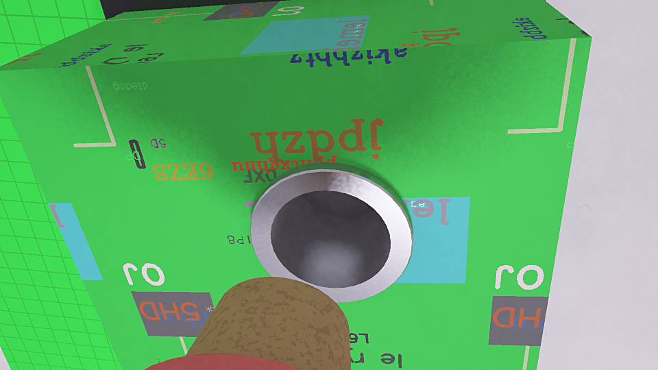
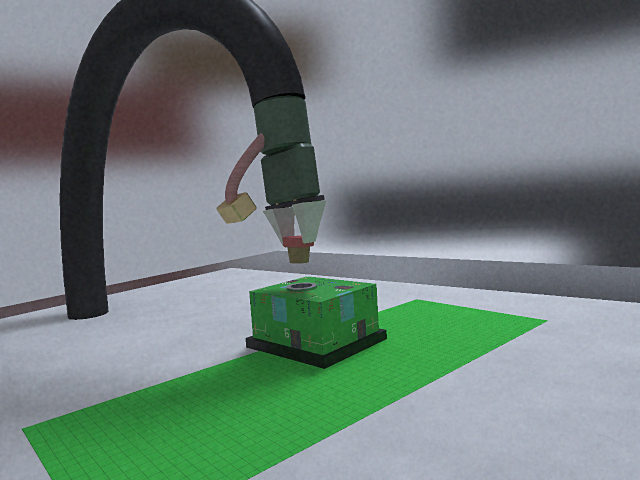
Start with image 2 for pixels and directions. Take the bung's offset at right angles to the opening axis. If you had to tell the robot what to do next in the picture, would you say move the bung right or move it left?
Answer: I'd say move it right.
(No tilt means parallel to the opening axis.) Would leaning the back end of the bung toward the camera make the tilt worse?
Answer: No
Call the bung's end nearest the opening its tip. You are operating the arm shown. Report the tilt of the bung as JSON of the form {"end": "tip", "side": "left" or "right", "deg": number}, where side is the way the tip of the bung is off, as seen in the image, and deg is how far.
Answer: {"end": "tip", "side": "left", "deg": 2.1}
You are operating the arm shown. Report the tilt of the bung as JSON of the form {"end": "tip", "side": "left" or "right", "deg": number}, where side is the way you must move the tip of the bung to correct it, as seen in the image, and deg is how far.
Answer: {"end": "tip", "side": "right", "deg": 2.1}
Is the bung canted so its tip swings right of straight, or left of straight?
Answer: Left
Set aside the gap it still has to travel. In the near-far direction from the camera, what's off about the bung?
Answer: It's too near the camera.
